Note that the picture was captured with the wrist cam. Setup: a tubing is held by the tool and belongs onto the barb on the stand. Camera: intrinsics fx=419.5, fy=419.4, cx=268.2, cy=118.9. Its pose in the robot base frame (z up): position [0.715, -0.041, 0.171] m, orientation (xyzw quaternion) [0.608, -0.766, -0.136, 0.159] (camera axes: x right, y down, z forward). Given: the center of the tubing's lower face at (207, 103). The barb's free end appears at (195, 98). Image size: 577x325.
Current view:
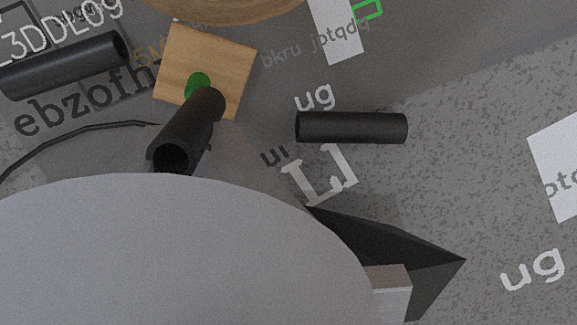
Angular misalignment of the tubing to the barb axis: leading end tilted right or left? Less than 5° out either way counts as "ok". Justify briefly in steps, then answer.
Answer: Leading end at (207, 103)
30 mm back along its center line: (186, 135)
If it were straight, that would be at (202, 139)
The difference has a component of 15.8 px left
At about 3.31 px/mm, that's 15.8 / 3.31 = 4.8 mm
Its tail end leans asin(4.8 / 30) = 9° that way, so its leading end points right
Final answer: Right
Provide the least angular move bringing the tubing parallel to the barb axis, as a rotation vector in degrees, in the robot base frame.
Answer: [8, -5, 0]
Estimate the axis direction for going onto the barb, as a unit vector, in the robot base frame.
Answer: [0.00, 0.00, -1.00]
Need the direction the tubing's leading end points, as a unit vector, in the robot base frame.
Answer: [-0.08, -0.14, -0.99]
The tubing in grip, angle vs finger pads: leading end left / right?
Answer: Right
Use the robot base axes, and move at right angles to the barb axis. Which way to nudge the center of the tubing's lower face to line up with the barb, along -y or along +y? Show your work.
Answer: Move right ≈ -4.7 mm, along [-0.43, -0.90, 0.00]
Move to the far side ≈ -0.8 mm, along [-0.90, 0.43, 0.00]
y: -4.7 × -0.9 + -0.8 × 0.43 = 3.9 mm
Final answer: +y
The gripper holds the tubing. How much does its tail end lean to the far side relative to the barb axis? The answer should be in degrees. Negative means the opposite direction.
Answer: -1
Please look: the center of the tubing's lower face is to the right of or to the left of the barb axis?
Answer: Right
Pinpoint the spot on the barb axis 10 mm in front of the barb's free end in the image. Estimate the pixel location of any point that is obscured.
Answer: (193, 108)
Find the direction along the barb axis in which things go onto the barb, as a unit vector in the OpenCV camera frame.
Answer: [-0.08, -0.40, 0.91]
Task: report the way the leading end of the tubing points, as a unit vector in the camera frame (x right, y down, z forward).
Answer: [0.08, -0.36, 0.93]
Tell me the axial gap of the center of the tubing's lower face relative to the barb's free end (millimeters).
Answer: 1.2 mm
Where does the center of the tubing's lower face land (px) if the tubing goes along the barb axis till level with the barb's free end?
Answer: (207, 102)
